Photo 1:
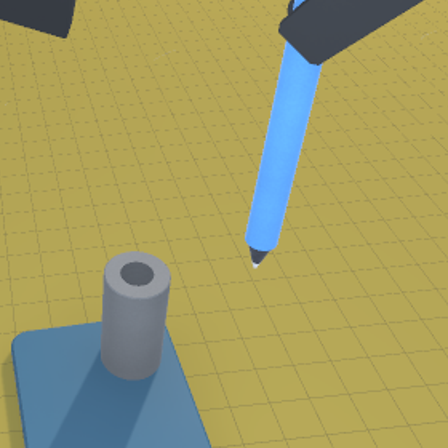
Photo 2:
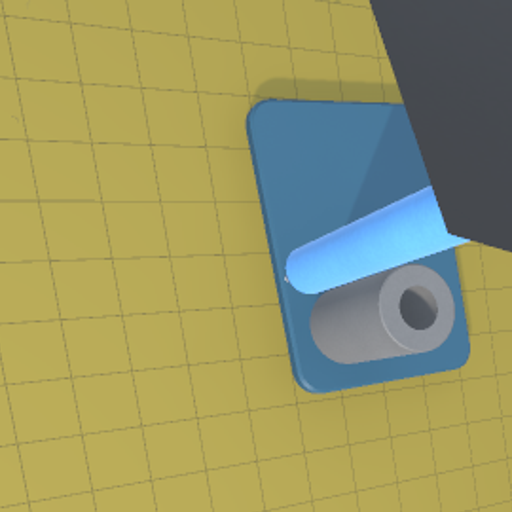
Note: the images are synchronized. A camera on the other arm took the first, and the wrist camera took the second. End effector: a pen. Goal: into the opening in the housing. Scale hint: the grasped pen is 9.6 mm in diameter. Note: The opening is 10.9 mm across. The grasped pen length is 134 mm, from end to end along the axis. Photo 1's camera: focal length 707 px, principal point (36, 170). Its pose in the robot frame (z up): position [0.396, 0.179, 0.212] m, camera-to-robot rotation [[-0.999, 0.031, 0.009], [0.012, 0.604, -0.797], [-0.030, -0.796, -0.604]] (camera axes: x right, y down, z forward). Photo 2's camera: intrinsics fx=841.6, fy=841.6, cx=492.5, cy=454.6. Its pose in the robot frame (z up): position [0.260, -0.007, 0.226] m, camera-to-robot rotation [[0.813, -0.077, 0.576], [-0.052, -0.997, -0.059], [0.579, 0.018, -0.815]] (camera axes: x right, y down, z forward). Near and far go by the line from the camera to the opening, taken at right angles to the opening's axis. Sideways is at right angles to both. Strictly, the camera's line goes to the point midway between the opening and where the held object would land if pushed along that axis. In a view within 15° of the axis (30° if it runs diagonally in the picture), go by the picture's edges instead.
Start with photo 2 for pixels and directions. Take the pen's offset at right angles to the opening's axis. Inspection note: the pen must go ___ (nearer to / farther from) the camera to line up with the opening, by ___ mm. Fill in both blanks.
Farther from, 33.0 mm
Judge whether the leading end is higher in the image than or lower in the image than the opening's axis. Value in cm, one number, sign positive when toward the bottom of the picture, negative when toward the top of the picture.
-1.48
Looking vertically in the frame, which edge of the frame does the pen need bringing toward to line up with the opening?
The bottom edge
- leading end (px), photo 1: (254, 267)
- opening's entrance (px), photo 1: (137, 273)
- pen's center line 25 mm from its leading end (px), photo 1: (269, 205)
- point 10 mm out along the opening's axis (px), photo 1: (138, 251)
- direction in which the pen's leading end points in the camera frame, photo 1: [0.02, 0.80, 0.60]
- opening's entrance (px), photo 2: (418, 307)
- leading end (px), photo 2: (287, 278)
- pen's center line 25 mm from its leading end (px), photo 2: (336, 259)
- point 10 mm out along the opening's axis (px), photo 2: (440, 302)
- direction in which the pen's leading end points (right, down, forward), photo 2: [-0.57, -0.02, 0.82]
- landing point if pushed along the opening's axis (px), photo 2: (276, 283)
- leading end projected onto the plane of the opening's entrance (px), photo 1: (251, 280)
